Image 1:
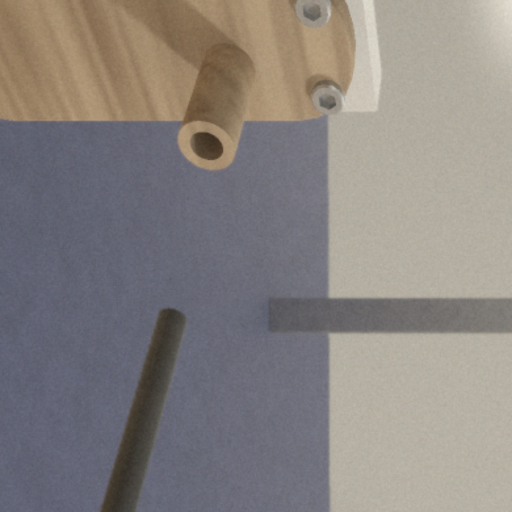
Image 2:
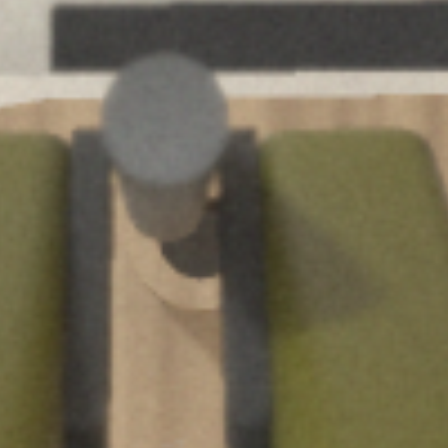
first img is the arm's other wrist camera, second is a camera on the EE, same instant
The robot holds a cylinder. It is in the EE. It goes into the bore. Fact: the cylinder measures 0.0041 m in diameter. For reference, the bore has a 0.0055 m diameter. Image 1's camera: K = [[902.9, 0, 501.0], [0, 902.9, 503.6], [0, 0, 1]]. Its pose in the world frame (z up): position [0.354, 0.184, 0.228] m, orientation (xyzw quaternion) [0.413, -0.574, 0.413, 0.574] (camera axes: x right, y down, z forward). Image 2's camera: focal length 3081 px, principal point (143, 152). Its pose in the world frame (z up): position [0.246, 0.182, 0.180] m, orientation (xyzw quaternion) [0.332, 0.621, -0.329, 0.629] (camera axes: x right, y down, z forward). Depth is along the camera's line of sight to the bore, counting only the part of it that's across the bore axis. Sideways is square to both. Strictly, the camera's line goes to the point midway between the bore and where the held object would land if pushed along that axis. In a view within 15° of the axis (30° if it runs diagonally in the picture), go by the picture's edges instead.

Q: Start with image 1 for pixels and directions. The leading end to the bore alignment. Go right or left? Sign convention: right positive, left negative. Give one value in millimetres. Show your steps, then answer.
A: Leading end at (172, 318), bore at (206, 146)
Gap along the axis ≈ 40.2 mm
Pushed straight in, it lands at (220, 148)
Its miss has a component of 14.3 px right
Scale that way ≈ 6.42 px/mm
Offset = 14.3 / 6.42 = 2.2 mm
Final answer: -2.2
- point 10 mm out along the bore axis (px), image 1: (195, 183)
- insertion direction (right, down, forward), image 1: [0.00, -0.83, 0.56]
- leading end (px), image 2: (165, 202)
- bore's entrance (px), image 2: (200, 236)
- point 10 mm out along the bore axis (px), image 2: (202, 231)
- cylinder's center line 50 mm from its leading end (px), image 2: (165, 143)
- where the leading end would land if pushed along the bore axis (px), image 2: (165, 229)
